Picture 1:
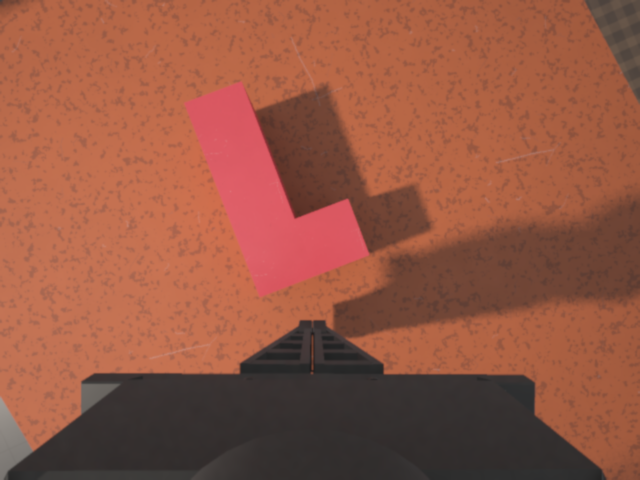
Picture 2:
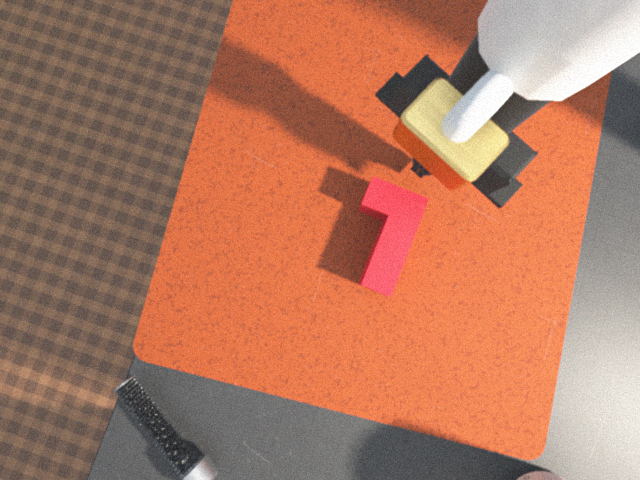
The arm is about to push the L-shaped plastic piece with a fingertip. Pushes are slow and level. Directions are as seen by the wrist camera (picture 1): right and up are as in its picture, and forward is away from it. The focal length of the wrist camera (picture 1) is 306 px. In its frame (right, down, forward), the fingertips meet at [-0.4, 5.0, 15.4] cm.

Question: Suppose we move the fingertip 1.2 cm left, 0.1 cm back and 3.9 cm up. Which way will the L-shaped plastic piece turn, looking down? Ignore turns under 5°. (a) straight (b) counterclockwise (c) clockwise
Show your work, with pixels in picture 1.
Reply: The push goes from [312, 338] to [289, 261].
In picture 1, it goes mostly up.
The center of mass is at [273, 203].
The push's line passes through the center of mass.
Pushing up, through the center of mass, slides it with almost no turn.
Answer: a
